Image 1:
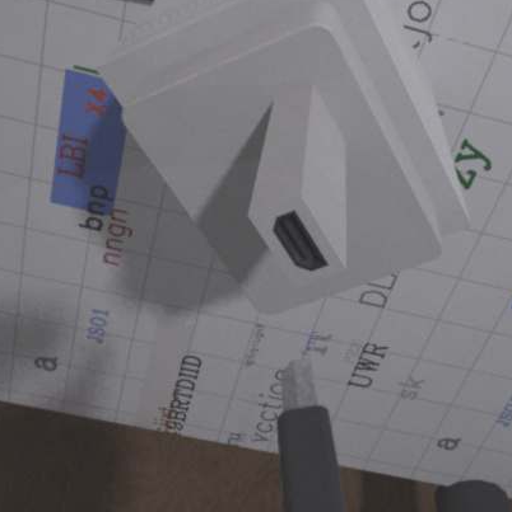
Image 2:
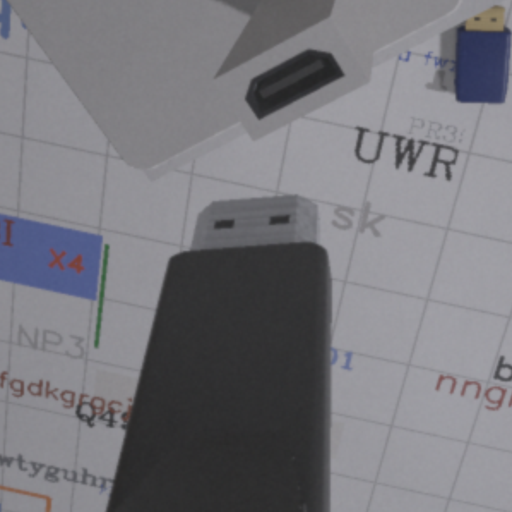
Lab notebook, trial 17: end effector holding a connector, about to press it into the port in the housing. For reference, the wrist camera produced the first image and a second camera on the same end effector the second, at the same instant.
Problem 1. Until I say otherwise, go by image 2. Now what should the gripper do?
Swing the connector's tail end 7.8° to the left and 8.2° toward the viewer, pivoting on its tip. Roll it 25.1° anticlockwise, as seen from its tail end. Shift the connector 1.6 mm to the left and 1.7 mm toward the viewer. Then slide it straight in.
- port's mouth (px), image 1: x=298, y=243
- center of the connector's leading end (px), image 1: x=296, y=392
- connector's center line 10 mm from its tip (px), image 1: x=304, y=454
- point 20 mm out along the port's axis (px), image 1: x=290, y=322
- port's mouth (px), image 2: x=290, y=81
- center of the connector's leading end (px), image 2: x=258, y=211
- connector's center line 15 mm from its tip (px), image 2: x=245, y=314
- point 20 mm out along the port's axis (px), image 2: x=269, y=139
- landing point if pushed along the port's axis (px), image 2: x=297, y=94
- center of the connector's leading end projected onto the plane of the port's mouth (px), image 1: x=308, y=240
